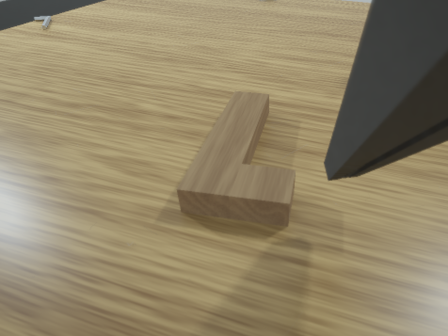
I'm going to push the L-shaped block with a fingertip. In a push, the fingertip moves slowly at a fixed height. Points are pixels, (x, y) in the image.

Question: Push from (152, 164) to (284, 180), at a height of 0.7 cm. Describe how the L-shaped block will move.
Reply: It slides, and turns counterclockwise by about 45° (seen from above).
